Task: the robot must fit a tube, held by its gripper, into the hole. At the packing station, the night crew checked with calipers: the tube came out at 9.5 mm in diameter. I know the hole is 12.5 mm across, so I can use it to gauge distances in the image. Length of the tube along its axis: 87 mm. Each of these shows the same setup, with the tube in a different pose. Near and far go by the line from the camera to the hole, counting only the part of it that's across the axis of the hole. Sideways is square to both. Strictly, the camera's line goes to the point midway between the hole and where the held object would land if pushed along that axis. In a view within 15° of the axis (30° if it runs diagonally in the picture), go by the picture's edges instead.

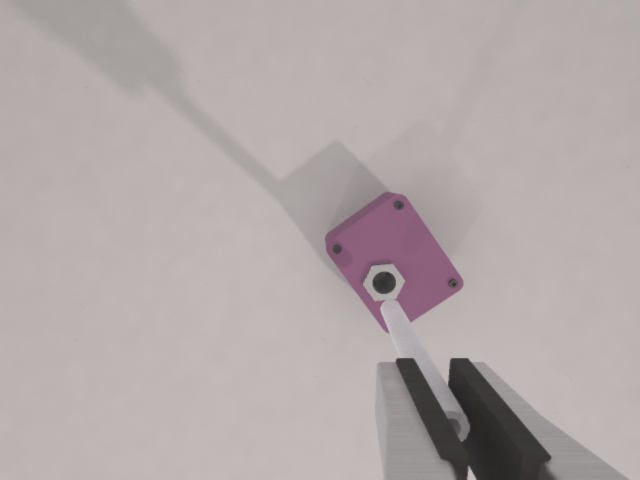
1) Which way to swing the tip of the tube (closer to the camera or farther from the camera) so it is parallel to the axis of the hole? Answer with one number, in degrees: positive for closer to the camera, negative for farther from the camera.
+2.1
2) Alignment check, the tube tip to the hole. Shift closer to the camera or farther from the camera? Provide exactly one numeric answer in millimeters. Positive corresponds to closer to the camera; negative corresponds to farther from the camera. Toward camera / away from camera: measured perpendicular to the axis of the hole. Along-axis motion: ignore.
+6.0
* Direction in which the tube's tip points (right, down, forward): [0.06, -0.14, 0.99]

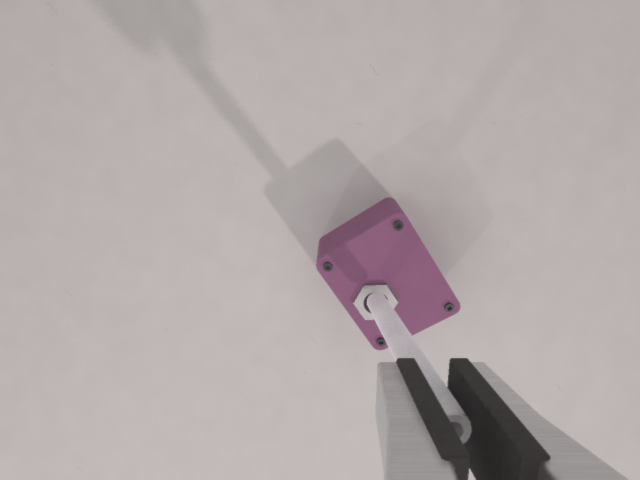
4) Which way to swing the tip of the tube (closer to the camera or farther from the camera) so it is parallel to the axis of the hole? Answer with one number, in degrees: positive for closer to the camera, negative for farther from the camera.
+7.2
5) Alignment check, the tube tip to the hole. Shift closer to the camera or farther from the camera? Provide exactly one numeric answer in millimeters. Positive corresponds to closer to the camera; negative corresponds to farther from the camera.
-5.0
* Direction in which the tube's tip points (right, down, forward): [-0.03, -0.19, 0.98]

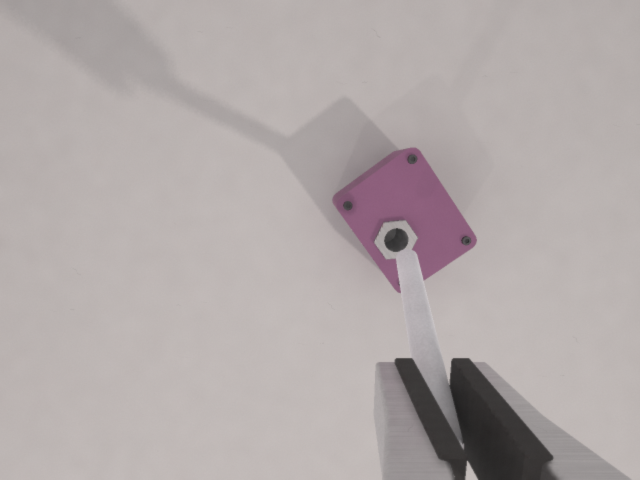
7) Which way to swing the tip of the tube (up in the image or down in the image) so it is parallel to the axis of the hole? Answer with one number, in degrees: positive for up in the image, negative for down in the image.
-18.7
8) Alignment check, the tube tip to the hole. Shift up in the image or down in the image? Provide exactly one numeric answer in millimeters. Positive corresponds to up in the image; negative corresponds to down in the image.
+3.7
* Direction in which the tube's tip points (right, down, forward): [0.13, -0.49, 0.86]

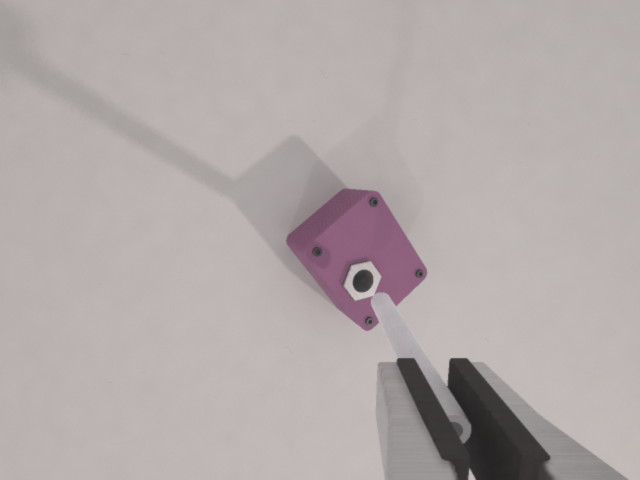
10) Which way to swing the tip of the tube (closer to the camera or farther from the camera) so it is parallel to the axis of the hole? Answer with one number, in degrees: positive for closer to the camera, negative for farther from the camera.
+17.1
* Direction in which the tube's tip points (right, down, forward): [0.00, -0.19, 0.98]

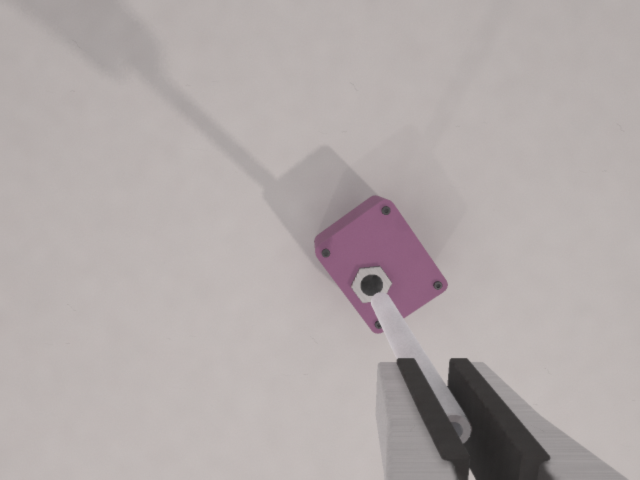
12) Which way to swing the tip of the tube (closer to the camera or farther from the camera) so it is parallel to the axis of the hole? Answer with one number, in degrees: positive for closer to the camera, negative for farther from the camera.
0.0
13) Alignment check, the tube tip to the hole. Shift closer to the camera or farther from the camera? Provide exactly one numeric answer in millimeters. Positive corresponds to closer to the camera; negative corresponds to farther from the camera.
0.0
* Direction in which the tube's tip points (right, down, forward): [0.00, -0.19, 0.98]
